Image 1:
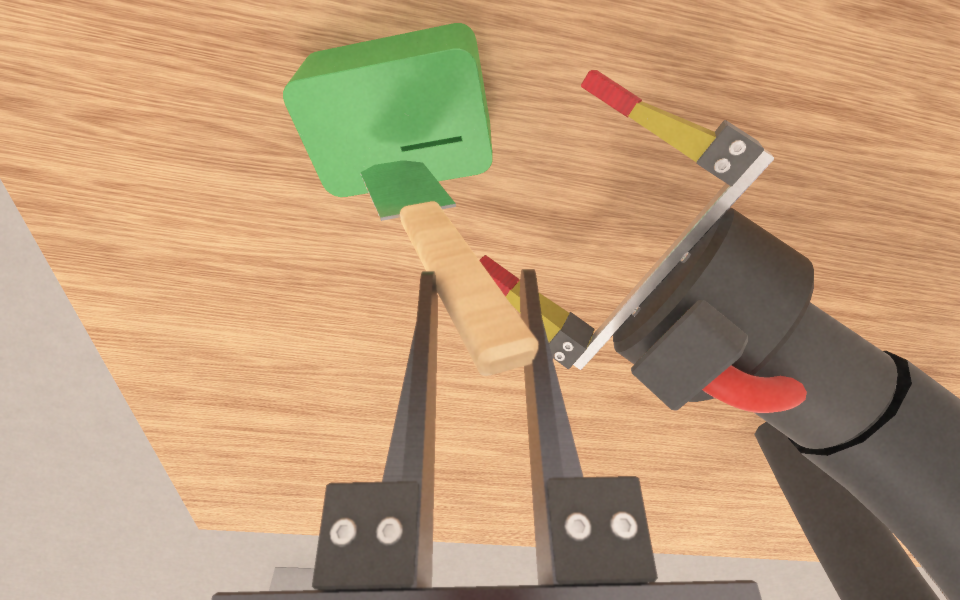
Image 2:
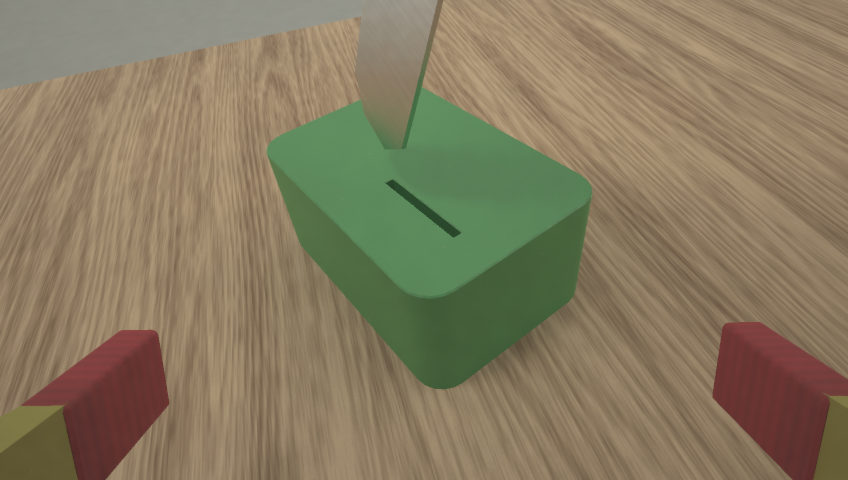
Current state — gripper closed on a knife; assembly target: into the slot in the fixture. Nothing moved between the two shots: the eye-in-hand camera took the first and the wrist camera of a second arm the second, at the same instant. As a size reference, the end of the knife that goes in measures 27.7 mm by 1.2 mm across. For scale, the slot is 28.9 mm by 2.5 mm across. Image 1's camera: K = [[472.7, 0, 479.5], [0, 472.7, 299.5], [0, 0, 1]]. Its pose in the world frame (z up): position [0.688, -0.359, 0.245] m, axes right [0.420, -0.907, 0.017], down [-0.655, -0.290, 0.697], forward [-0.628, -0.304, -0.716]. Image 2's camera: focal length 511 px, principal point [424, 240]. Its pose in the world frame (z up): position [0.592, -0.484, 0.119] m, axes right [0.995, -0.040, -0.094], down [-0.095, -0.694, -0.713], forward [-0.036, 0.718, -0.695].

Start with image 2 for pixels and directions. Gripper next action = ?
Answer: Swing the knife's rear end 15° to the left and 15° further from the camera, pivoting on its leading end. Roll it 9° anticlockwise, as seen from its rear end. Move the knife 8.5 mm to the right and 16.7 mm nearer to the camera. Then push it straight in.
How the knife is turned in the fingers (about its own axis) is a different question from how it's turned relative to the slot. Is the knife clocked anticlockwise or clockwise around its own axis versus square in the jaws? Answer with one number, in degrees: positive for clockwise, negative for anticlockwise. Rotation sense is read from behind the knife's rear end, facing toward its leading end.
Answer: -2
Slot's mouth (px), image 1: [431, 144]
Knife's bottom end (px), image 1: [388, 163]
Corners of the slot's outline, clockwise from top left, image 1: [400, 147], [461, 136], [462, 141], [402, 152]
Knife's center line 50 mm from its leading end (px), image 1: [414, 204]
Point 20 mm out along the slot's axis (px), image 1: [428, 165]
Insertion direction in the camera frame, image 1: [-0.02, -0.70, 0.72]
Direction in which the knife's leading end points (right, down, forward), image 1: [-0.34, -0.53, 0.78]
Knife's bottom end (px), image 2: [375, 131]
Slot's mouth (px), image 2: [420, 205]
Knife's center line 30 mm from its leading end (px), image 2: [393, 30]
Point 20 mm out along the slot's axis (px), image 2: [412, 138]
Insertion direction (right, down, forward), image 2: [0.09, 0.71, 0.69]
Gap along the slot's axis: 13.2 mm
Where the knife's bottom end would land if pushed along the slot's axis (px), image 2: [383, 172]
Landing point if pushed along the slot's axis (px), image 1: [392, 149]
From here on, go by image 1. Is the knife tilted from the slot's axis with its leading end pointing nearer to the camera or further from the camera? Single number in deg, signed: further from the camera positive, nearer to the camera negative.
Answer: 15
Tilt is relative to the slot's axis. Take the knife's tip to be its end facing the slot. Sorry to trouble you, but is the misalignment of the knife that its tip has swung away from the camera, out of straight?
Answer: Yes
